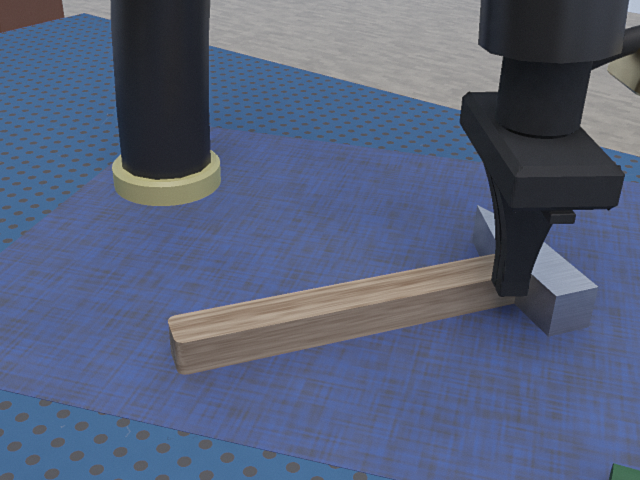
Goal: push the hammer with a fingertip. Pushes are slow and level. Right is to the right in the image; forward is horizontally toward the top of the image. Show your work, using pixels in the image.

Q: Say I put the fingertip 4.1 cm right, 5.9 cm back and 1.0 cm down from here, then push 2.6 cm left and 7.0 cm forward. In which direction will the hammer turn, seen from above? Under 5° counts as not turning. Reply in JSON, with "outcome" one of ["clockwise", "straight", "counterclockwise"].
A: Center of mass: (510, 276)
Path: (598, 359) to (525, 291)
Looking along the push, its line passes 0.1 cm left of the center of mass.
That leaves almost no lever to turn it.
Answer: {"outcome": "straight"}
